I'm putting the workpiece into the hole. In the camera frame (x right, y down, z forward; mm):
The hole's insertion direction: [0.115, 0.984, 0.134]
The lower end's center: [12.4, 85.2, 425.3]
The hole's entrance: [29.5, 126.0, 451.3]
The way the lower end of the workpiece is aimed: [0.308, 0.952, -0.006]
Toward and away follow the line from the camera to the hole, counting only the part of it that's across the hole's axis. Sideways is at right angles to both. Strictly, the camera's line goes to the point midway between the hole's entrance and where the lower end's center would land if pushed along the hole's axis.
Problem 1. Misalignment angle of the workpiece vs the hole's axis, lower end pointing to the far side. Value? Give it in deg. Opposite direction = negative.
-7.8
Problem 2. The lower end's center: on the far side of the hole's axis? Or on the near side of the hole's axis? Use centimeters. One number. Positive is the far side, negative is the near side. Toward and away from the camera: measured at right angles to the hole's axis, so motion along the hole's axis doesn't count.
-2.03
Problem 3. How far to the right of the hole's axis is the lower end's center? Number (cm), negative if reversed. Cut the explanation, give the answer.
-1.18
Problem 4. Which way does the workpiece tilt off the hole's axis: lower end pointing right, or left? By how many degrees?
11.4 degrees right
